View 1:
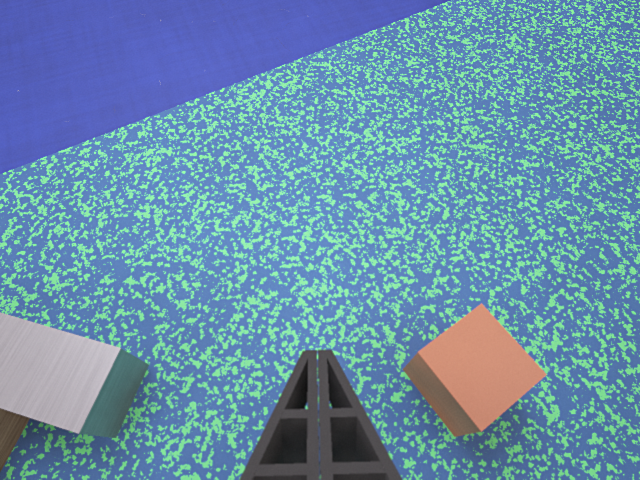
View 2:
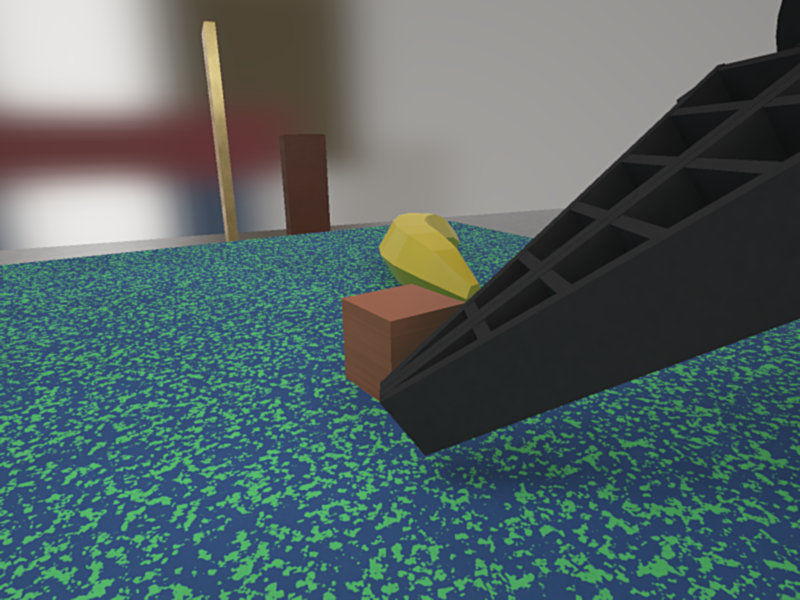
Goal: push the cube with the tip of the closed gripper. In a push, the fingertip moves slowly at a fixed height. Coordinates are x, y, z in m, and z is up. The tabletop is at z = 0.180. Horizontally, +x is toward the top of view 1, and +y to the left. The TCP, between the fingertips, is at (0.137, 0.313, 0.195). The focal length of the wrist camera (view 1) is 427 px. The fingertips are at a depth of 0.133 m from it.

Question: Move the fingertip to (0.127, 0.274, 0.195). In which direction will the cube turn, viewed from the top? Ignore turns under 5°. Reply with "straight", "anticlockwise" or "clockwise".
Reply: anticlockwise

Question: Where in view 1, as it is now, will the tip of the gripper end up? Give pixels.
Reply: (448, 403)

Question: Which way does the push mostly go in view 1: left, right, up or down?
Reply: right

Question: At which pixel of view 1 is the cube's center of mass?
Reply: (467, 371)

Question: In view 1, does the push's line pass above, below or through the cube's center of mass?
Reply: Below it

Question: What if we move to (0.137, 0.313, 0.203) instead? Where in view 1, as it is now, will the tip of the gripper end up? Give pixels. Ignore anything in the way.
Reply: (317, 363)

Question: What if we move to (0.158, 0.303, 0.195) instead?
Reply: (347, 304)

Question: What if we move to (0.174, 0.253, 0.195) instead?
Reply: (488, 262)

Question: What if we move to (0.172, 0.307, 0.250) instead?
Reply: (342, 170)
